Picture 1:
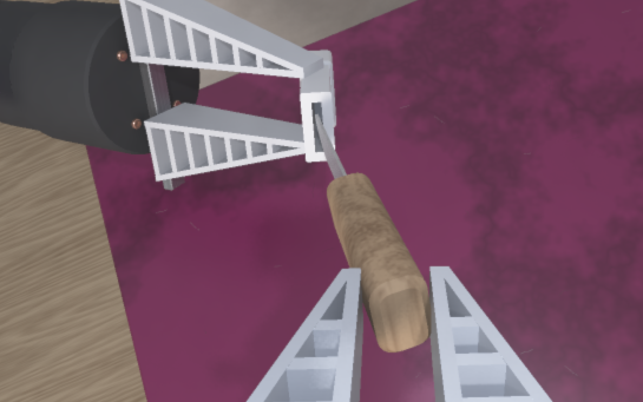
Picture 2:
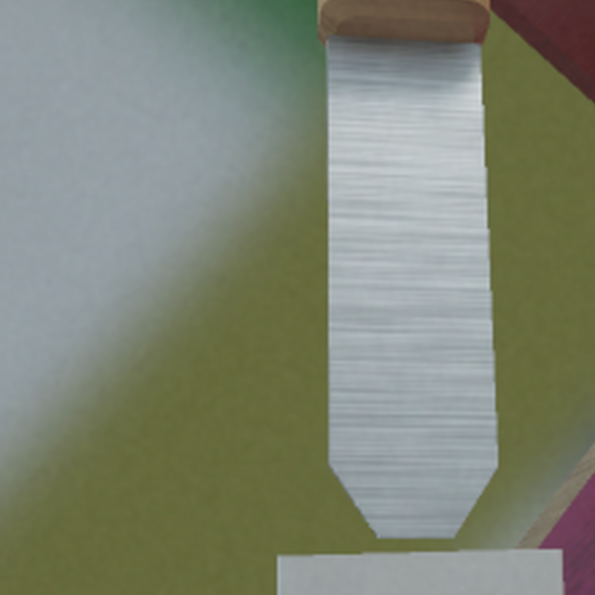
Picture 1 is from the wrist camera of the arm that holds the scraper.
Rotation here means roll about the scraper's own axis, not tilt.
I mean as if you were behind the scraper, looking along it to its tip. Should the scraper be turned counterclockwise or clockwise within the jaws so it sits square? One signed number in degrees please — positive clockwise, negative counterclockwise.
8.9

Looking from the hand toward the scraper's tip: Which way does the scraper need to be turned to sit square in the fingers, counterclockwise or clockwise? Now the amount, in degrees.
8.9° clockwise

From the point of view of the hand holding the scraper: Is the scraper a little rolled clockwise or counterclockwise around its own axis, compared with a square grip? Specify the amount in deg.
8.9° counterclockwise

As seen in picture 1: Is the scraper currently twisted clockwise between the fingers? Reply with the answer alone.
no
